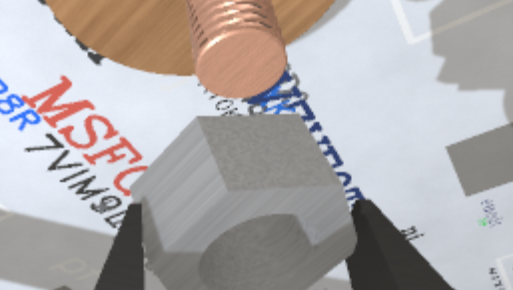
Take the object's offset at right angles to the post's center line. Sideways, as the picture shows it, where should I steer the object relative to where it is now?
Further right
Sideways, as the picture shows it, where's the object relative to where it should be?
Too far left
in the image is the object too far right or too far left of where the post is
too far left
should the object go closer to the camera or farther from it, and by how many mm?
closer to the camera, 4 mm
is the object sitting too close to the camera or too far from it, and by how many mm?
too far from the camera, 4 mm
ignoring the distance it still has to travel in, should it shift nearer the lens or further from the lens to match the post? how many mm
nearer the lens, 4 mm
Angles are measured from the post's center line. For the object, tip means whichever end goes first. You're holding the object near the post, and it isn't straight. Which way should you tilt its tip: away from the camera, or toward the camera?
toward
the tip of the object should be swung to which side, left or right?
right
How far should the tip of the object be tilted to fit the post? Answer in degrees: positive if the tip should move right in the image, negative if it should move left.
+11°
